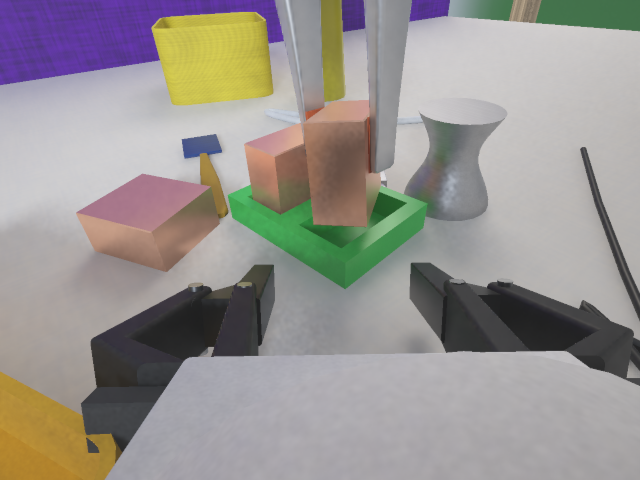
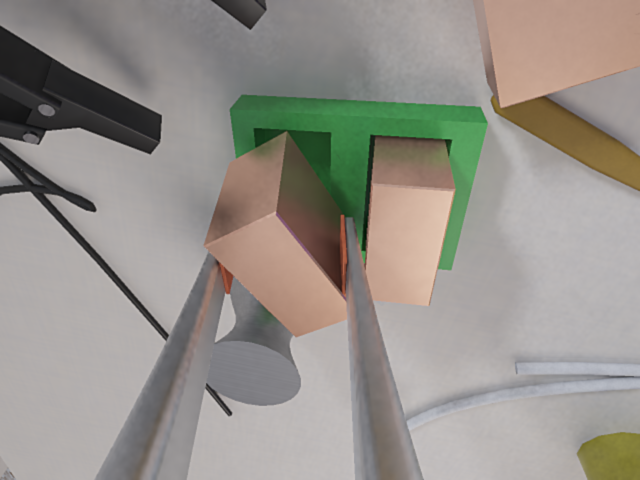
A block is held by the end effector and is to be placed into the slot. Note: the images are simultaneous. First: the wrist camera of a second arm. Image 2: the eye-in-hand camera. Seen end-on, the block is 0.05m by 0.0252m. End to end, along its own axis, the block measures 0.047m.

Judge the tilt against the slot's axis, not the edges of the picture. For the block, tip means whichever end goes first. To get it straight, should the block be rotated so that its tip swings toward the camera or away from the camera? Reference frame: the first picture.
Away from the camera
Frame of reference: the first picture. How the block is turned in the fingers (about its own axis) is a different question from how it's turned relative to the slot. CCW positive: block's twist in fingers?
+30°
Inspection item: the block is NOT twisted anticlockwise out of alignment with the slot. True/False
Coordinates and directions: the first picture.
False
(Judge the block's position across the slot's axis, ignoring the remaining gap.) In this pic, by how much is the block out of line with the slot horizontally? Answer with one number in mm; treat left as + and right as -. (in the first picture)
+2.4 mm
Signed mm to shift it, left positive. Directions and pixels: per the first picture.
-2.4 mm
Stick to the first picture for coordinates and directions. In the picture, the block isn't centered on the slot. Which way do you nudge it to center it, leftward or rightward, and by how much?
Rightward, 2.4 mm
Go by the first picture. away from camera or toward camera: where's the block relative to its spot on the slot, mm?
toward camera, 0.9 mm
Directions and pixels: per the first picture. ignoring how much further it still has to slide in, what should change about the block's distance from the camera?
make it farther
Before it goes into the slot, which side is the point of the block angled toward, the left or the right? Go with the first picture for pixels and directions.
It's angled toward the right.
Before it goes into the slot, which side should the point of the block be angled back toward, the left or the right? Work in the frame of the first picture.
It should be angled back toward the left.
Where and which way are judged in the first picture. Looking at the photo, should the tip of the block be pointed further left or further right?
It should be pointed further left.
